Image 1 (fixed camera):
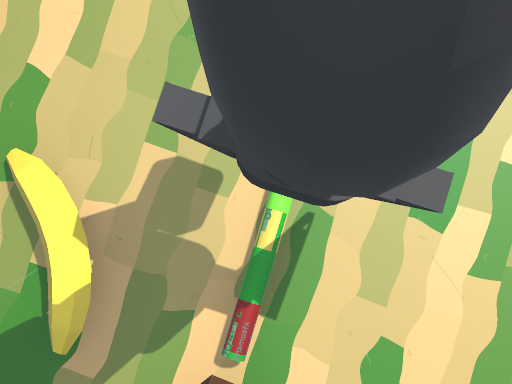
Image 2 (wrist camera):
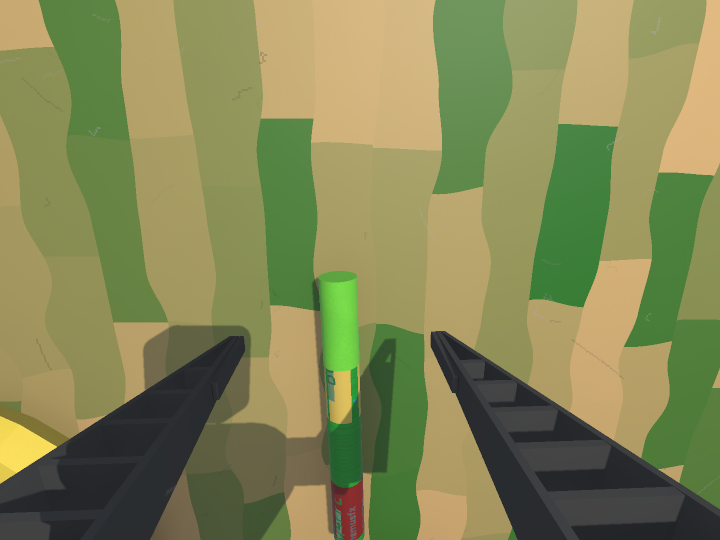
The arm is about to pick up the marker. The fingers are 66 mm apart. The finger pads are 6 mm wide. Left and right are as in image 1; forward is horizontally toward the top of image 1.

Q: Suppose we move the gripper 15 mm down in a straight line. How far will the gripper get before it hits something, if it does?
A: All the way
